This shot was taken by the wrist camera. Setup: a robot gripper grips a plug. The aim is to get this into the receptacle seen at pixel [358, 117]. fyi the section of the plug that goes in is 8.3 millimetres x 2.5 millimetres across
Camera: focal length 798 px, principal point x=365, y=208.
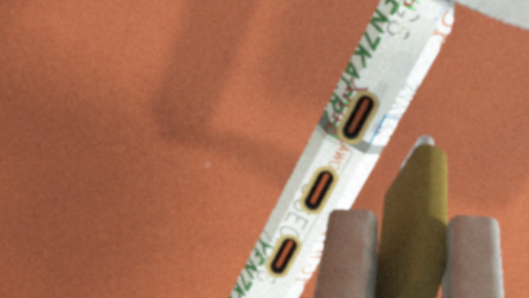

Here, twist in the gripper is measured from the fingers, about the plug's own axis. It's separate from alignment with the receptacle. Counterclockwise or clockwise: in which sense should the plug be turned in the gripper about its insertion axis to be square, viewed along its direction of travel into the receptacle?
Counterclockwise
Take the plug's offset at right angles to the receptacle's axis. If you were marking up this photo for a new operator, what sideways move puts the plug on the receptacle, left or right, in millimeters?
Left, 10.8 mm
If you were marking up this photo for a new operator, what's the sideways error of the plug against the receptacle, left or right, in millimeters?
Right, 10.8 mm
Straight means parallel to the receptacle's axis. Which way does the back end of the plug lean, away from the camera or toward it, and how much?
Away from the camera, 3.6 degrees.
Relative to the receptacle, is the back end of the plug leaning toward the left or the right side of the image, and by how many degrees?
Toward the right side, 3.6 degrees
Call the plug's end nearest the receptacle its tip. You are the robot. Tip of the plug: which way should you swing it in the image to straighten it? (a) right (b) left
a
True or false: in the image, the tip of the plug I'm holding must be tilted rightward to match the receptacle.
True
